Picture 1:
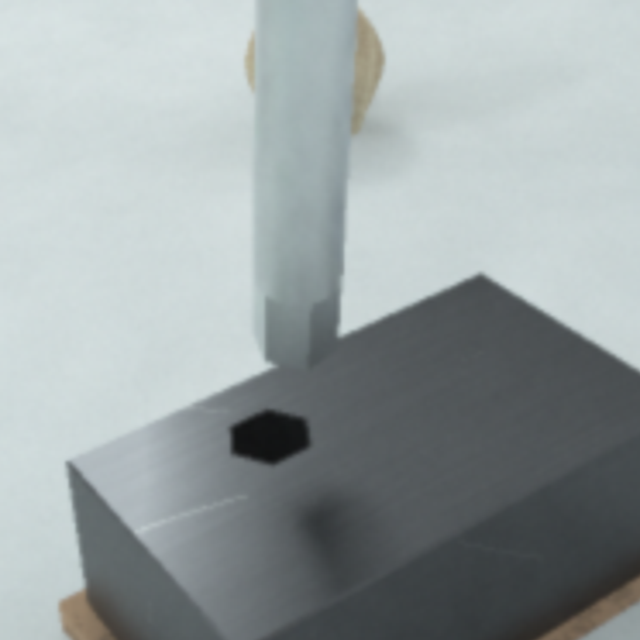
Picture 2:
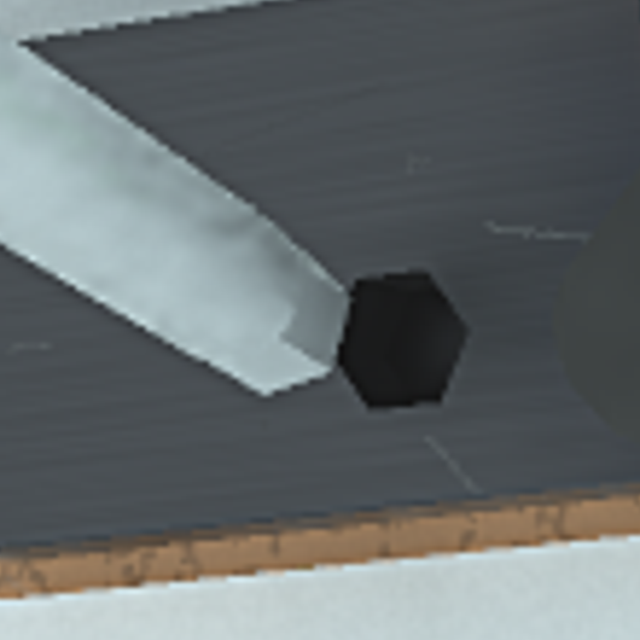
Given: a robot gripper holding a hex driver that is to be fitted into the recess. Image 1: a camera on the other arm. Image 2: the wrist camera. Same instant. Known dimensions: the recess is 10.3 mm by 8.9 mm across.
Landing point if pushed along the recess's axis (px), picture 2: (345, 333)

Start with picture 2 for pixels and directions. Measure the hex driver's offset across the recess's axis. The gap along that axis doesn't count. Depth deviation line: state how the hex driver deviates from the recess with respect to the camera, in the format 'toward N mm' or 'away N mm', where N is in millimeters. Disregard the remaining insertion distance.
away 3.8 mm
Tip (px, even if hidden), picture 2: (286, 323)
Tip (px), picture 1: (295, 344)
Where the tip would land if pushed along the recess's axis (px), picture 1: (301, 427)
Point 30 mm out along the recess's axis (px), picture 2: (232, 313)
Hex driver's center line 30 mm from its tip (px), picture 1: (302, 119)

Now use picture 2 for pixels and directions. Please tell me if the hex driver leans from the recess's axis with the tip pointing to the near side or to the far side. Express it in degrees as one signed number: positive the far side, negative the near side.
-2.0

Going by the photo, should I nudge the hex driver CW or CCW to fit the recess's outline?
Nudge it 11.6° CW.

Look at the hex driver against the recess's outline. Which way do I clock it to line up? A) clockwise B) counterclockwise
A
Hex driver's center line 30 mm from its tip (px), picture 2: (100, 204)
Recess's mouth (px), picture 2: (397, 340)
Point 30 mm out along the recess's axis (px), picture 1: (249, 202)
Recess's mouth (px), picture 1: (269, 436)
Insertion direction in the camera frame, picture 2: [0.39, 0.24, 0.89]

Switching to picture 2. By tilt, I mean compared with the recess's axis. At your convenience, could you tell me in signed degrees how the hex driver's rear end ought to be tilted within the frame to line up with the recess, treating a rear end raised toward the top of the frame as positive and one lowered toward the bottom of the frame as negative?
-9.8°

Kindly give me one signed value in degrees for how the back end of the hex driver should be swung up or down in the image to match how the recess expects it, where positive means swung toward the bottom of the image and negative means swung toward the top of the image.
+9.8°
